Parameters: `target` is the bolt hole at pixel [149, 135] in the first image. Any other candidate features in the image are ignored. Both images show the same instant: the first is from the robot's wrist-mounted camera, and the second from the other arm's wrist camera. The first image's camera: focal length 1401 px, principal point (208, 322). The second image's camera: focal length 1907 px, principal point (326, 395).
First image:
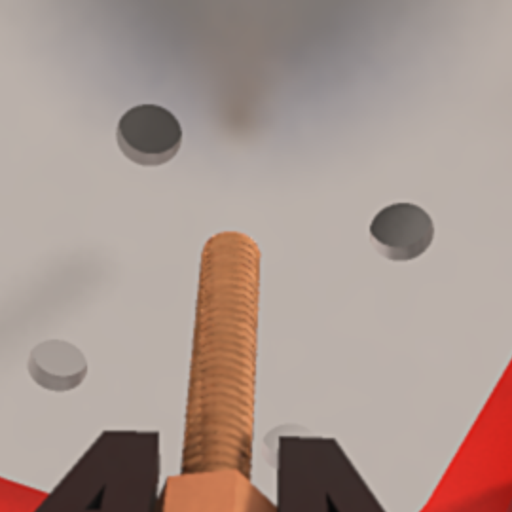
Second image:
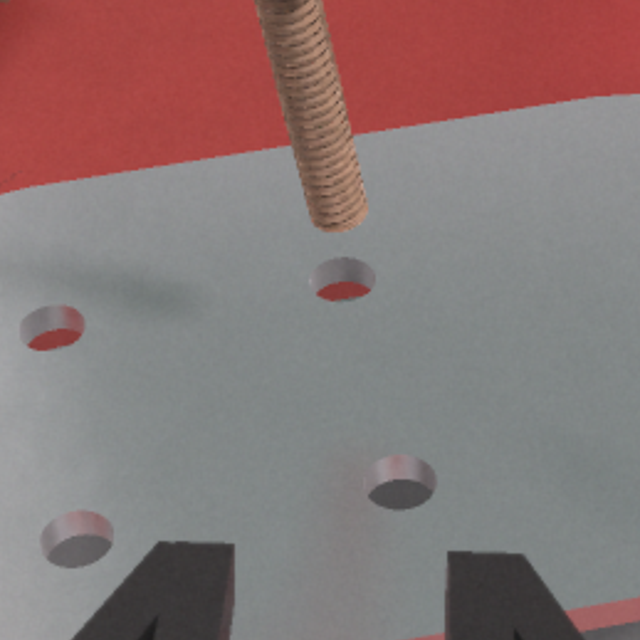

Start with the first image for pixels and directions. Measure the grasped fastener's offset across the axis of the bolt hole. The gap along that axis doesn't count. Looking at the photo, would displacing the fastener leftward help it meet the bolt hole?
Yes
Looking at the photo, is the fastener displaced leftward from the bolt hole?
No
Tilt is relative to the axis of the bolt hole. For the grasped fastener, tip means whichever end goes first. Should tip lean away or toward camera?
away
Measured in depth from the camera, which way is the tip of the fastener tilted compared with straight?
Toward the camera
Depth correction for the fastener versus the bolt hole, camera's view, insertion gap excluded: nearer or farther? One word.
nearer
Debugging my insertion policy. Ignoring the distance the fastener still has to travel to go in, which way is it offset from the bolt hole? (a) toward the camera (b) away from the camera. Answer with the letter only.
b
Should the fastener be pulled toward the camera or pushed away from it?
pulled
